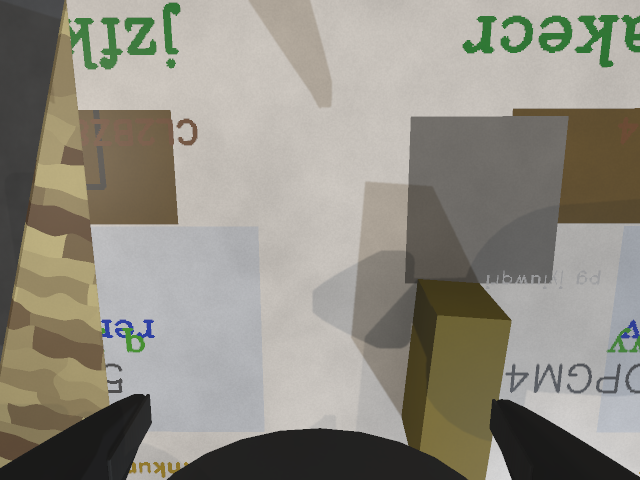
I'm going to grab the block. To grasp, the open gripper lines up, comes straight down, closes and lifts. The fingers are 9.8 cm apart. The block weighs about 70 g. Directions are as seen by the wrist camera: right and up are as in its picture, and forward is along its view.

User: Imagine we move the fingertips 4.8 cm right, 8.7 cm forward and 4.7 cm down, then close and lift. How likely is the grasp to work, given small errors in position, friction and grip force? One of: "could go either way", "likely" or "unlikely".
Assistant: could go either way

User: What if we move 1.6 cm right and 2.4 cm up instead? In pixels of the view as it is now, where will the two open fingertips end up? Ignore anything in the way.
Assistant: (205, 325) and (545, 330)

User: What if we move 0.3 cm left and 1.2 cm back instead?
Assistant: (125, 421) and (492, 427)

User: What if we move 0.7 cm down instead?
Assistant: (151, 431) and (490, 436)

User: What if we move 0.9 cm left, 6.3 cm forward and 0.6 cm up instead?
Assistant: (178, 344) and (420, 348)

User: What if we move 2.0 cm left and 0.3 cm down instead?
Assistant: (82, 420) and (421, 425)

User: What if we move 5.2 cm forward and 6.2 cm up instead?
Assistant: (193, 205) and (448, 208)
